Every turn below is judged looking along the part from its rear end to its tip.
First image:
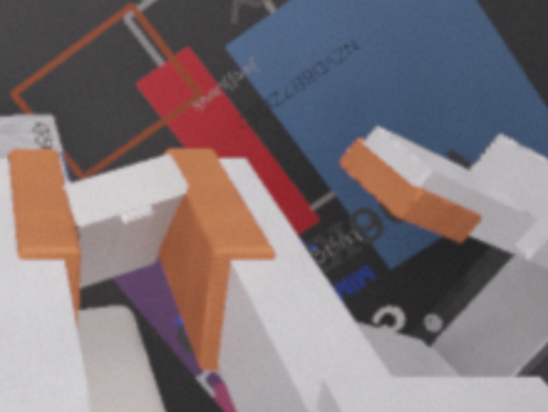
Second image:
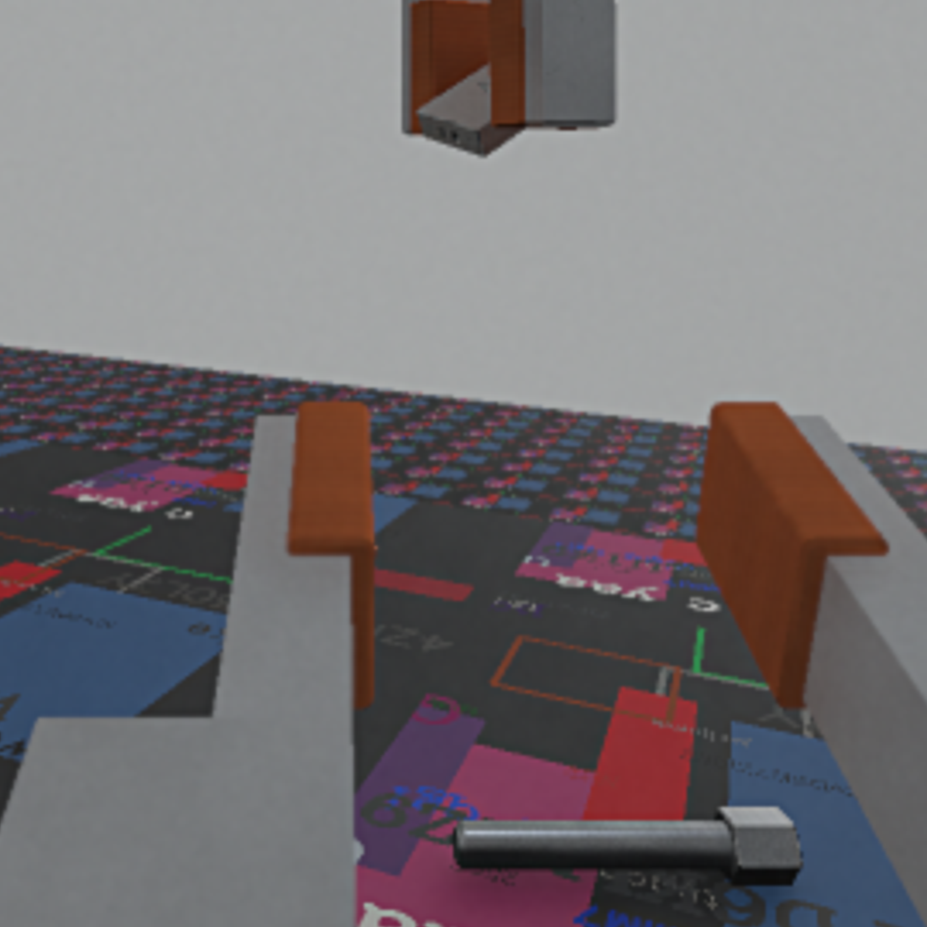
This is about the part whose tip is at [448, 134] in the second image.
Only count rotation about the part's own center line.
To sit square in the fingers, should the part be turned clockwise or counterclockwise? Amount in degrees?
clockwise, 18°
